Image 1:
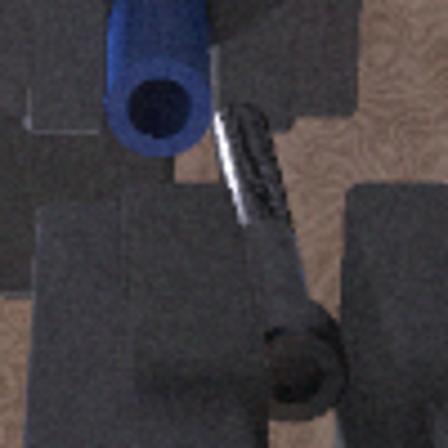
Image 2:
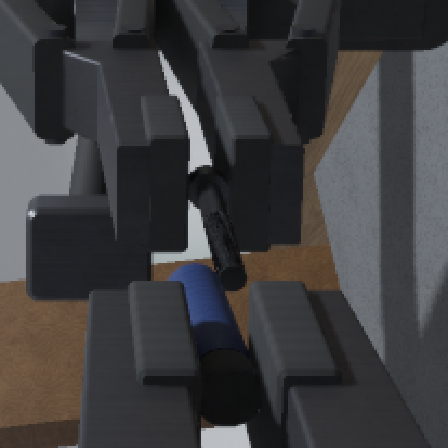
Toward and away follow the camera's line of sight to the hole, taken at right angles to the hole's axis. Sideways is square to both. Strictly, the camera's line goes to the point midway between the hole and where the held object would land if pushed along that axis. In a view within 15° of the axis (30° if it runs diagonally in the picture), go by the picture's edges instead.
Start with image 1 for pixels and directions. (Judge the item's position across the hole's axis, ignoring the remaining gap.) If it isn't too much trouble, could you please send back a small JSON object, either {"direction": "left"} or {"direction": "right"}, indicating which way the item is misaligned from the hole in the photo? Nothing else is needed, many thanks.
{"direction": "right"}

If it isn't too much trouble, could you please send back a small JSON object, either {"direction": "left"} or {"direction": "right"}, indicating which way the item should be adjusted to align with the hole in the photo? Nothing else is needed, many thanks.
{"direction": "left"}

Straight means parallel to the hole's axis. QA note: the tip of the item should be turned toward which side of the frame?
Right

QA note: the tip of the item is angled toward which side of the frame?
Left

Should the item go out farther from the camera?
No

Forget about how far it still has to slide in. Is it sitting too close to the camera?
No
